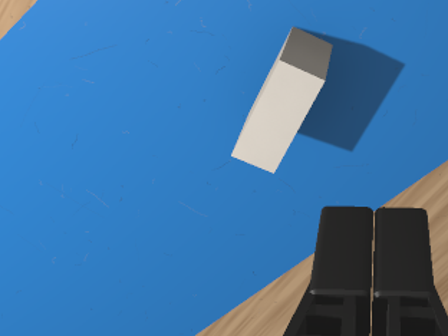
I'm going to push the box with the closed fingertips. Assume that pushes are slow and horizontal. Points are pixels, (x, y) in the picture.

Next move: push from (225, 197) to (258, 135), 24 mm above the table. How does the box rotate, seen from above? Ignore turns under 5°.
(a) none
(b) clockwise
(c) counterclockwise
a
